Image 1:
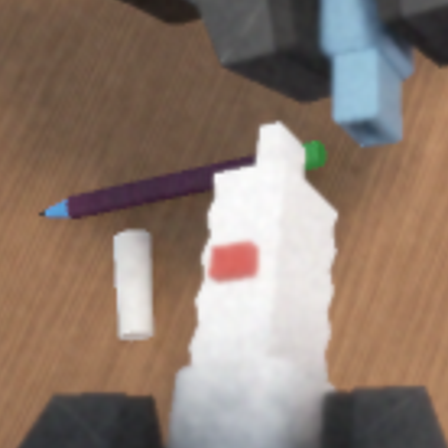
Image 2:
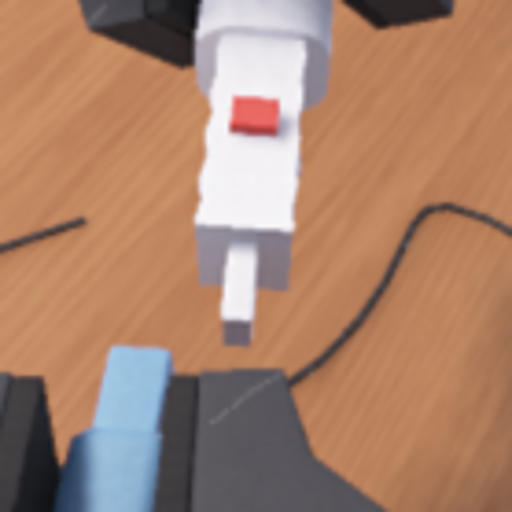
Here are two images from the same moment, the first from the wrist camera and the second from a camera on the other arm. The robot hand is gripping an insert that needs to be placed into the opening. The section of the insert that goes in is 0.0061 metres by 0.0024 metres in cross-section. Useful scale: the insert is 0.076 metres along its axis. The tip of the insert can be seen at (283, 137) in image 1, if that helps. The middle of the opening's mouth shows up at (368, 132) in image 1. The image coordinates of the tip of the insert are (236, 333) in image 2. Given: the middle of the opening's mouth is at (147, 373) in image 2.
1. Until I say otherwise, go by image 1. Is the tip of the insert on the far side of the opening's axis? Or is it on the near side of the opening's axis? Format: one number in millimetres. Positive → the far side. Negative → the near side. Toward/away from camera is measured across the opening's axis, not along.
-1.6

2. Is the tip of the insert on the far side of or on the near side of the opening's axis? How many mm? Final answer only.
Near side, 1.6 mm

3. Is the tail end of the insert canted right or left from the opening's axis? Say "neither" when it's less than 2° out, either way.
Left

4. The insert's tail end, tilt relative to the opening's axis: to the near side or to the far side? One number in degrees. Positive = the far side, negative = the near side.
-9

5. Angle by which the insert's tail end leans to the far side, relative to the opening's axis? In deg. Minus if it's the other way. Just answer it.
-9
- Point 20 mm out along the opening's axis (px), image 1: (369, 317)
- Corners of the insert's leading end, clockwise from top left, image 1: (259, 125), (279, 121), (306, 149), (286, 153)
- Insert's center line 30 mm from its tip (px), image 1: (255, 424)
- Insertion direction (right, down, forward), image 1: [-0.02, -0.91, 0.41]
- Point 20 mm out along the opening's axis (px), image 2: (183, 190)
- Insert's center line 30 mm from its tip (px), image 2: (265, 41)
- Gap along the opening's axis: 1.3 mm
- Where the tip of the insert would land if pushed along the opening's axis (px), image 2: (234, 347)
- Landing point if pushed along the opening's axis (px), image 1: (283, 126)
